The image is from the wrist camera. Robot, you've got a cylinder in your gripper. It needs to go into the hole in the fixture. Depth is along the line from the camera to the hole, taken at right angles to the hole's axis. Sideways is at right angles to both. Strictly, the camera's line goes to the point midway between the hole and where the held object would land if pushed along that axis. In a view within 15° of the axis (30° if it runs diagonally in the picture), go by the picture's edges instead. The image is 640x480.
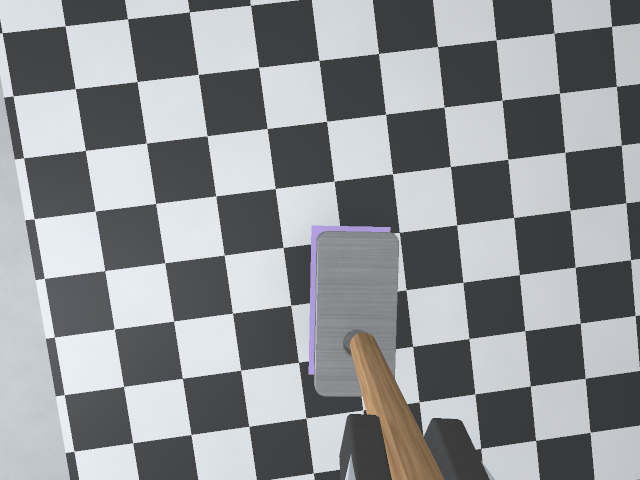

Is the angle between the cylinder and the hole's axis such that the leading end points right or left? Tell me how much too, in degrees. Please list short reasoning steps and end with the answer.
Leading end at (363, 345)
50 mm back along its center line: (400, 446)
If it were straight, that would be at (407, 441)
The difference has a component of 7.8 px left
At about 4.33 px/mm, that's 7.8 / 4.33 = 1.8 mm
Its rear end leans asin(1.8 / 50) = 2° that way, so its leading end points right
So: 2° right
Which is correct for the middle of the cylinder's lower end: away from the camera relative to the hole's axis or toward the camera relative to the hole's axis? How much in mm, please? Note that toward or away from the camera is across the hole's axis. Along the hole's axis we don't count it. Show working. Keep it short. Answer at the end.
Leading end at (363, 345), hole at (357, 343)
Gap along the axis ≈ 12.1 mm
Pushed straight in, it lands at (358, 334)
Its miss has a component of 8.6 px toward the camera
Scale that way ≈ 2.07 px/mm
Offset = 8.6 / 2.07 = 4.2 mm
So: 4.2 mm toward
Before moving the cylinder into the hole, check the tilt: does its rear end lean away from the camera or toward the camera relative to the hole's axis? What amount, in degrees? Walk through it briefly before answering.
If it were straight, the cylinder would be seen about 26° from end-on
It's seen about 27° from end-on
Its rear end leans 27 - 26 = 1° away from the camera, so its leading end points toward the camera
So: 1° away
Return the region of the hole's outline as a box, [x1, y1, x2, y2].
[344, 330, 370, 356]
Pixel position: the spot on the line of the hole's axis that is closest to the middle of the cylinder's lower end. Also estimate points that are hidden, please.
(362, 356)
